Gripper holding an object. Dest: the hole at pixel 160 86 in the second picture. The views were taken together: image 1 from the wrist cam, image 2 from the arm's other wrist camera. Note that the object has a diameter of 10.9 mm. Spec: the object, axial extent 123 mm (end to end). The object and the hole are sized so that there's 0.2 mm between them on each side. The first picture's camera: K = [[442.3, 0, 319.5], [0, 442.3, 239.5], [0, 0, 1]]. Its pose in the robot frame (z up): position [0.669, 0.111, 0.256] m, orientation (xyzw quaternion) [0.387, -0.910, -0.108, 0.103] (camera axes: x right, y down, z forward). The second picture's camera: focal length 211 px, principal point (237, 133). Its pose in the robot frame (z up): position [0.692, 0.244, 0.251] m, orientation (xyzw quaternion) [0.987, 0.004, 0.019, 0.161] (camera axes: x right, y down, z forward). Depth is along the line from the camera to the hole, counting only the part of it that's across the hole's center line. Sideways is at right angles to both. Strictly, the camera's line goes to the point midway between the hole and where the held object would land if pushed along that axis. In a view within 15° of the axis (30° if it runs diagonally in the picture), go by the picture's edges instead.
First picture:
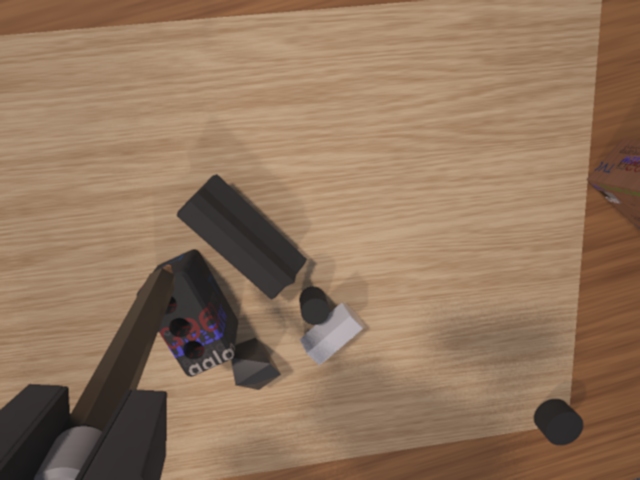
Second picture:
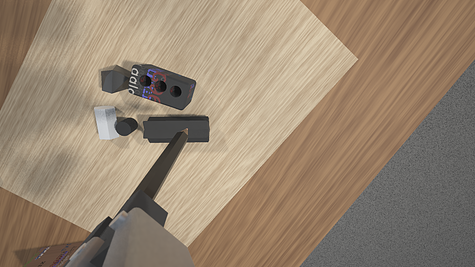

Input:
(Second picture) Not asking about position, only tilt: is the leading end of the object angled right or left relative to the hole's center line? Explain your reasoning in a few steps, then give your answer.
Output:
Leading end at (187, 128)
50 mm back along its center line: (170, 155)
If it were straight, that would be at (172, 151)
The difference has a component of 3.2 px left
At about 1.51 px/mm, that's 3.2 / 1.51 = 2.1 mm
Its tail end leans asin(2.1 / 50) = 2° that way, so its leading end points right
Final answer: right
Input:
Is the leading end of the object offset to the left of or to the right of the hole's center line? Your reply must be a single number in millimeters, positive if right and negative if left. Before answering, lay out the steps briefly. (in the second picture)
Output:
Leading end at (187, 128), hole at (160, 86)
Gap along the axis ≈ 29.4 mm
Pushed straight in, it lands at (192, 120)
Its miss has a component of 28.8 px right
Scale that way ≈ 1.01 px/mm
Offset = 28.8 / 1.01 = 28.5 mm
Final answer: 28.5
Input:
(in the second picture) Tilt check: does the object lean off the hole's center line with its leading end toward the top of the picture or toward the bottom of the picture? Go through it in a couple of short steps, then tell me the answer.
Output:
Leading end at (187, 128)
50 mm back along its center line: (170, 155)
If it were straight, that would be at (172, 151)
The difference has a component of 4.3 px toward the bottom of the picture
At about 1.38 px/mm, that's 4.3 / 1.38 = 3.1 mm
Its tail end leans asin(3.1 / 50) = 4° that way, so its leading end points toward the top of the picture
Final answer: up
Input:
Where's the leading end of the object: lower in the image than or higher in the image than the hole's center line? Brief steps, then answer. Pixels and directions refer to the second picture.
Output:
Leading end at (187, 128), hole at (160, 86)
Gap along the axis ≈ 29.4 mm
Pushed straight in, it lands at (192, 120)
Its miss has a component of 34.2 px toward the bottom of the picture
Scale that way ≈ 1.0 px/mm
Offset = 34.2 / 1.0 = 34.2 mm
Final answer: lower
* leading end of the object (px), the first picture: (169, 266)
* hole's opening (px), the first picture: (179, 327)
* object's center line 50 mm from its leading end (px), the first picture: (146, 314)
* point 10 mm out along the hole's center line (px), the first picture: (175, 336)
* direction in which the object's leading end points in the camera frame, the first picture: [-0.18, -0.26, 0.95]
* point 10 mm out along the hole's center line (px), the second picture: (157, 87)
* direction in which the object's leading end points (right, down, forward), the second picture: [0.01, -0.38, 0.93]
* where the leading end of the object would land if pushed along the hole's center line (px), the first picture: (182, 246)
